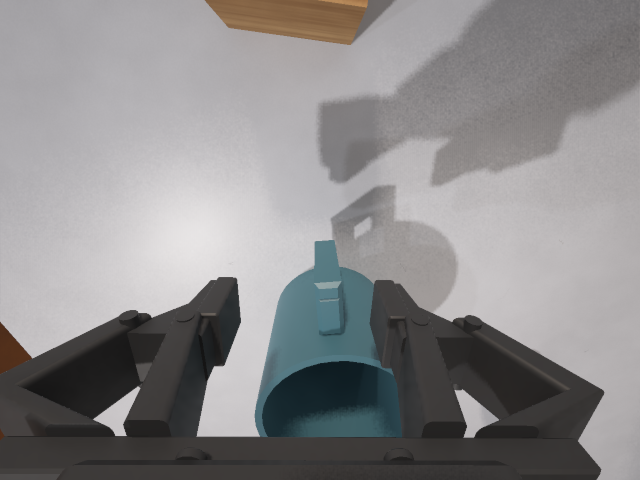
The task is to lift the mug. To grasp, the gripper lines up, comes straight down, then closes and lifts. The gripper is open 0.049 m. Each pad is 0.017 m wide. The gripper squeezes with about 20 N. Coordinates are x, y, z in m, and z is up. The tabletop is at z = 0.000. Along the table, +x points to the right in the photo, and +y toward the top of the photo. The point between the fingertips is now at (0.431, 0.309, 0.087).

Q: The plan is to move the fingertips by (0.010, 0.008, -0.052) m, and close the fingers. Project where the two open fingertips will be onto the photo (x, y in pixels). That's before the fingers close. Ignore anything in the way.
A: (280, 232) and (372, 234)

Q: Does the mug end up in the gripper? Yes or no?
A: No
